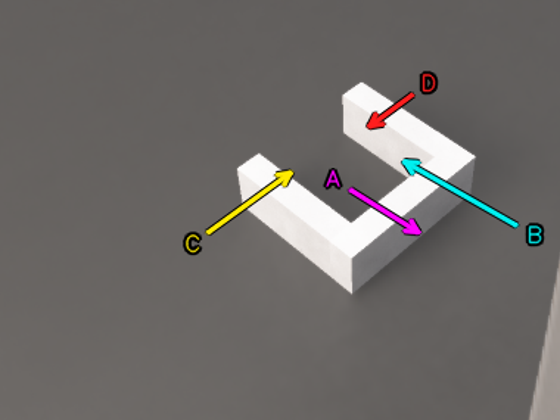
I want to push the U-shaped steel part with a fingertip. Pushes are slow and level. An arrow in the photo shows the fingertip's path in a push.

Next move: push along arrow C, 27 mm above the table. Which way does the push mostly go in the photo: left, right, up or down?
right

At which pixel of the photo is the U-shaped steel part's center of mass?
(369, 190)

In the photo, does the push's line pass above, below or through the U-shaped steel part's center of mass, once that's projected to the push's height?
Above it

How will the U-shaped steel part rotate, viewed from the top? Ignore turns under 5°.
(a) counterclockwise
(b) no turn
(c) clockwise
c
